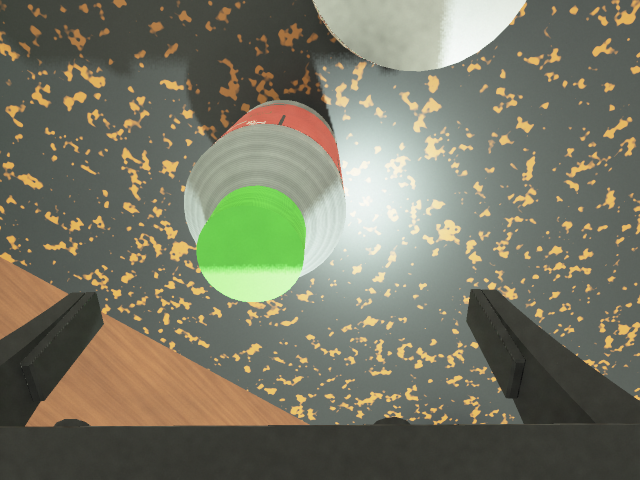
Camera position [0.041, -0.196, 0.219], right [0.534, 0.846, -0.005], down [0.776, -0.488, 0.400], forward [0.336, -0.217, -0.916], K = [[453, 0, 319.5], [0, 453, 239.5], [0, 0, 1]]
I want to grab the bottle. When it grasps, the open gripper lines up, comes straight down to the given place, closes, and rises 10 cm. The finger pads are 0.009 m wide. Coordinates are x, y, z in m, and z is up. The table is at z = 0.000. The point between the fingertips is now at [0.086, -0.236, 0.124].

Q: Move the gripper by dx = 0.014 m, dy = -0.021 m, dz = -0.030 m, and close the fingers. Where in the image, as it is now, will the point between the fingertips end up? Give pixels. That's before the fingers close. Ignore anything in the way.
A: [260, 317]

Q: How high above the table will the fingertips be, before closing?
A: 0.093 m

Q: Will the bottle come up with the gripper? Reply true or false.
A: false

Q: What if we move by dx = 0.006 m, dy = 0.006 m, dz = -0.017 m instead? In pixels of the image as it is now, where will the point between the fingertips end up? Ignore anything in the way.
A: [317, 278]

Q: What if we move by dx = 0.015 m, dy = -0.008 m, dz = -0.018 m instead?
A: [293, 323]
